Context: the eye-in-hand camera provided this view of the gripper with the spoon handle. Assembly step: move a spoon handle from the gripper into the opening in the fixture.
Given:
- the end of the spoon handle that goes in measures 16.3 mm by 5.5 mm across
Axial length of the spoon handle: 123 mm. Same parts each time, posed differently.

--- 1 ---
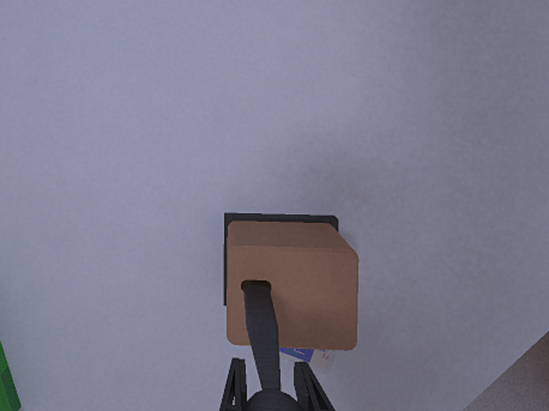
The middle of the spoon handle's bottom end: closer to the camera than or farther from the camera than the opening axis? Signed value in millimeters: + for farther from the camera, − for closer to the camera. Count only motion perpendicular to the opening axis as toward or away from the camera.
0
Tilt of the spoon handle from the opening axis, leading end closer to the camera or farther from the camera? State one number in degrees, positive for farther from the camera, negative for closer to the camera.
0
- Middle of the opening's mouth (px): (256,286)

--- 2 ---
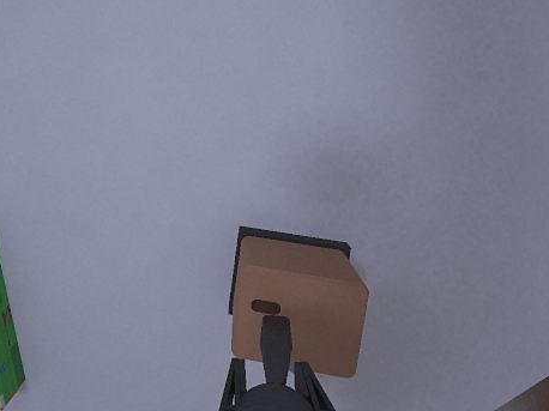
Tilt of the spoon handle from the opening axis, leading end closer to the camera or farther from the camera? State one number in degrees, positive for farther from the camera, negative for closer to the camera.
16
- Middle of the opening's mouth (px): (265,307)
